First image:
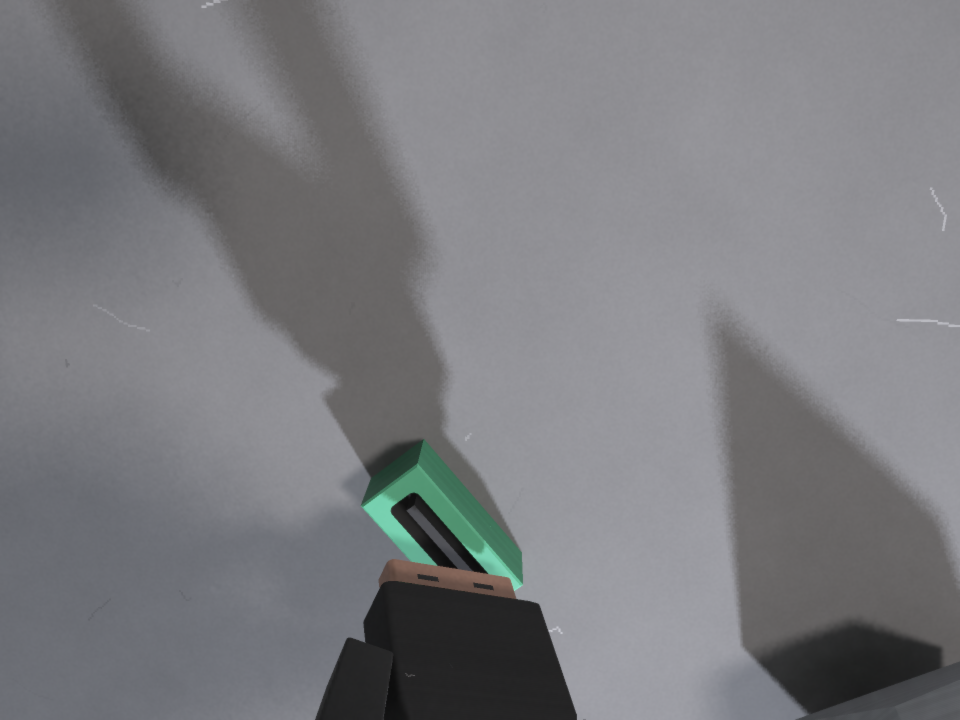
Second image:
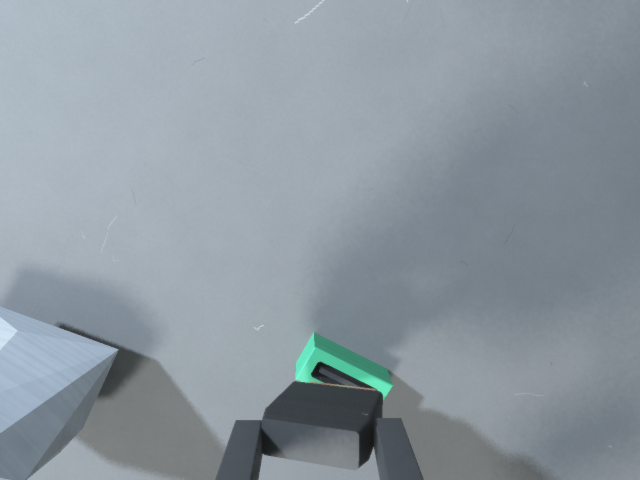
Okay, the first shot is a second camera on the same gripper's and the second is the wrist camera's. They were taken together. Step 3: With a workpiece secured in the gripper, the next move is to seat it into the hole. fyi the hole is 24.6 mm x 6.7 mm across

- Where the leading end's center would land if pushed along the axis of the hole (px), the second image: x=339, y=380
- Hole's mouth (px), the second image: x=344, y=383

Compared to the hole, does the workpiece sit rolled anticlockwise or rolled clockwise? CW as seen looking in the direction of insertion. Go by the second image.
Anticlockwise

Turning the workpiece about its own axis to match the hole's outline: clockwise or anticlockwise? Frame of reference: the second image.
Clockwise
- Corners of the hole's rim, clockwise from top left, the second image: x=318, y=360, x=379, y=390, x=370, y=405, x=309, y=375

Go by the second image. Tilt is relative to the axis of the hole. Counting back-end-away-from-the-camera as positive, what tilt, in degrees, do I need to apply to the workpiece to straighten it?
13 degrees

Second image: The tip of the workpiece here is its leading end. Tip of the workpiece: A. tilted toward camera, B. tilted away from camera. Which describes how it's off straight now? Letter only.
B

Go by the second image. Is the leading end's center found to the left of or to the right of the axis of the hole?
Left

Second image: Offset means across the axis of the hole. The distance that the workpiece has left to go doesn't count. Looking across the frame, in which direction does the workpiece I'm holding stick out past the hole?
To the left.
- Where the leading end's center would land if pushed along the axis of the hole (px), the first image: x=449, y=554
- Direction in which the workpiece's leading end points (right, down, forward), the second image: [0.29, -0.03, 0.96]
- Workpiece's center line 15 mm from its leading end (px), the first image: x=461, y=647
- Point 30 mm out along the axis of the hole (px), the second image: x=353, y=436

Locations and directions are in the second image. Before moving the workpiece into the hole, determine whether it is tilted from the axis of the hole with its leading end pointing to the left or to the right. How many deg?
17 degrees right

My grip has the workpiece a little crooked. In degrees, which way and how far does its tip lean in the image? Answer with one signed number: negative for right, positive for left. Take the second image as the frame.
-17°
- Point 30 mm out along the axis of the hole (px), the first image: x=428, y=642
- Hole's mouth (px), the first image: x=442, y=546
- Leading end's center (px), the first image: x=445, y=579

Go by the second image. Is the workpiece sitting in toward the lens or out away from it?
in

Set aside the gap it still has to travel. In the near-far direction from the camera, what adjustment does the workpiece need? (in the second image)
Move it farther from the camera.
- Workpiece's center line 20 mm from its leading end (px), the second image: x=325, y=418
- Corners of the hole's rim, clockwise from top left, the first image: x=387, y=509, x=414, y=489, x=496, y=582, x=469, y=601
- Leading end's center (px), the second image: x=341, y=394
